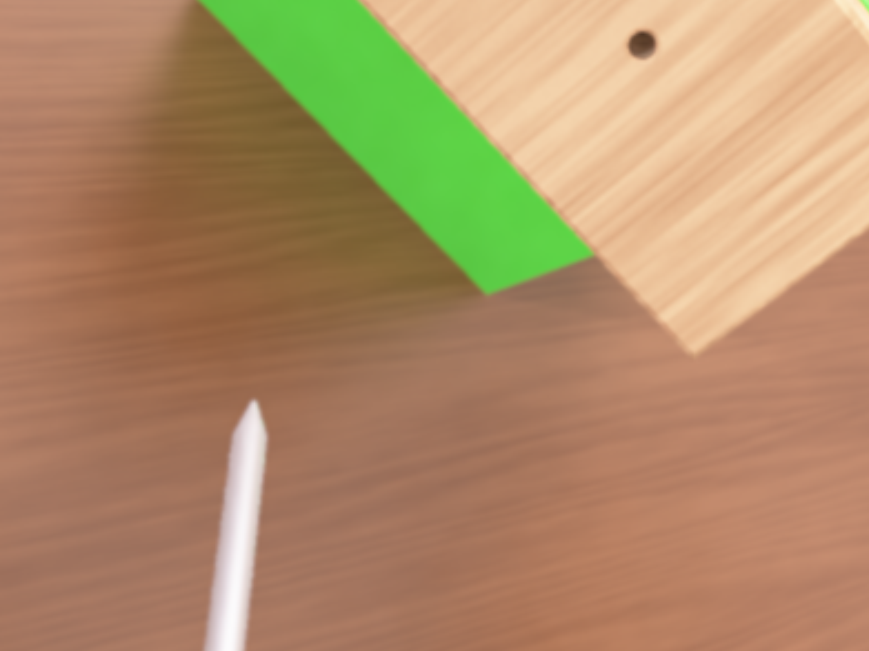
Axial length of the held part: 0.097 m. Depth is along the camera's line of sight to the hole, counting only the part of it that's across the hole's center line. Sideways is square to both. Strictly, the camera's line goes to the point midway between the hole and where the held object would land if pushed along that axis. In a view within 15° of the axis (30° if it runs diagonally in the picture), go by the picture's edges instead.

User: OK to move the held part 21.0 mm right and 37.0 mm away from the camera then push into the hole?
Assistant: No. That move goes the wrong way. Swing the held part's back end 16 degrees left and 12 degrees toward the camera, pivoting on its tip. Move the held part 21.0 mm right and 37.0 mm toward the camera. Then push it straight in.
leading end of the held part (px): [253, 402]
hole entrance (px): [642, 46]
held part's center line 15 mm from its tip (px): [238, 532]
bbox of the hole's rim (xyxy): [627, 32, 656, 61]
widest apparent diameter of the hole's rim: 29 px
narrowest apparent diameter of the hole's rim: 28 px
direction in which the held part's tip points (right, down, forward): [-0.16, -0.64, 0.75]
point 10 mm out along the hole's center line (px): [639, 69]
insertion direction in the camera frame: [-0.01, -0.39, 0.92]
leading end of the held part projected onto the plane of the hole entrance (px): [347, 251]
